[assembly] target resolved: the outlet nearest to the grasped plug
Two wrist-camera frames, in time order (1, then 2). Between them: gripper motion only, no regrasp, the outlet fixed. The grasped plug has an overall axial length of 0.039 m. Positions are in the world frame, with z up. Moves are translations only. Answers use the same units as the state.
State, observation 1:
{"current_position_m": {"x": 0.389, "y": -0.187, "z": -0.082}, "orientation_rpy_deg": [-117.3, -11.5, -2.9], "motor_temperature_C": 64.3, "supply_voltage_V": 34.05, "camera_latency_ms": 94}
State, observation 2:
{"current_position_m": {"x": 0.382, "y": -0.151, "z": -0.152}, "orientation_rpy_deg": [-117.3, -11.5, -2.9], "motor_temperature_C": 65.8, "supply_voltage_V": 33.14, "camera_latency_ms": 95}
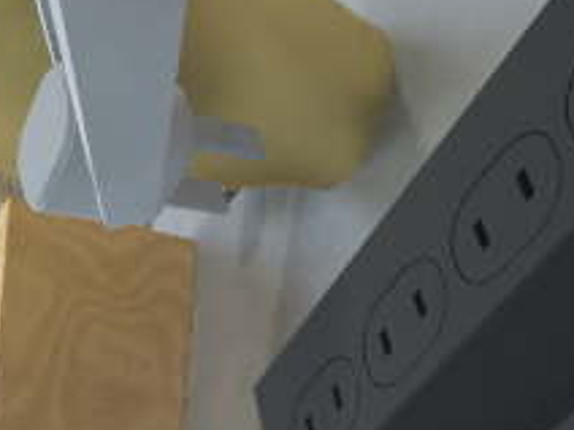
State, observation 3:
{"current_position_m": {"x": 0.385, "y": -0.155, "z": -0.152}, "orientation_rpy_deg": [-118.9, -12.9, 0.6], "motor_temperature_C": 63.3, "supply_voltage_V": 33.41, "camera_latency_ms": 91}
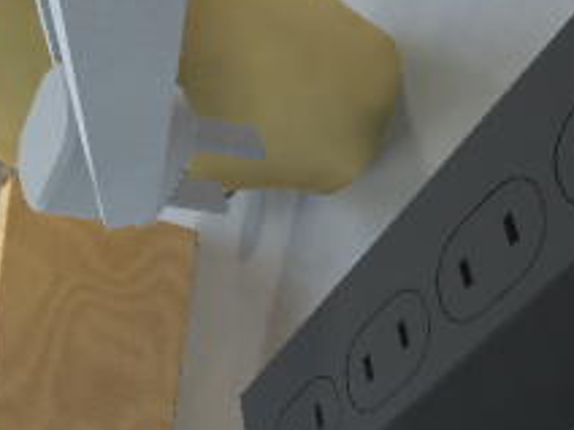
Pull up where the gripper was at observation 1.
{"x": 0.389, "y": -0.187, "z": -0.082}
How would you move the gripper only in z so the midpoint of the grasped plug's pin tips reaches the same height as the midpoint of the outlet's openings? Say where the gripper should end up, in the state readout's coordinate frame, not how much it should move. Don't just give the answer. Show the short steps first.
Now at {"x": 0.385, "y": -0.155, "z": -0.152}
Move by {"x": 0.000, "y": 0.000, "z": -0.057}
x: 0.385 + 0.000 = 0.385
y: -0.155 + 0.000 = -0.155
z: -0.152 - 0.057 = -0.209
Answer: {"x": 0.385, "y": -0.155, "z": -0.209}
